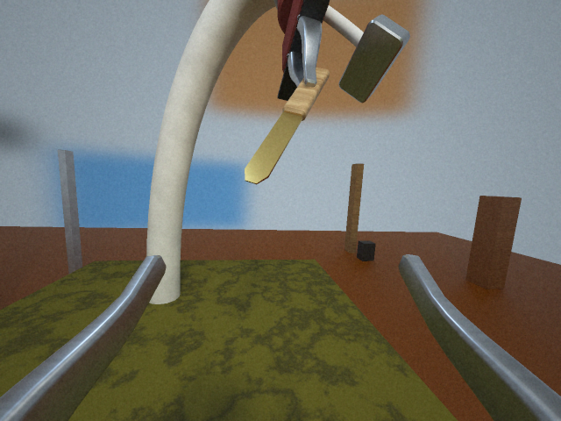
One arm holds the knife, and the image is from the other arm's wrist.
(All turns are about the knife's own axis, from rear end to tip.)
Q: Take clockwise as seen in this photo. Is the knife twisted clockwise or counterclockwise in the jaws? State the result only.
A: counterclockwise

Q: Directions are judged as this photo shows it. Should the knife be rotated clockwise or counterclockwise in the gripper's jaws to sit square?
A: clockwise

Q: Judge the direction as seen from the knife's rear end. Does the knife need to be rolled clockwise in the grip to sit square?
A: no

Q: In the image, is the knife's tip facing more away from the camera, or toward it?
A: toward
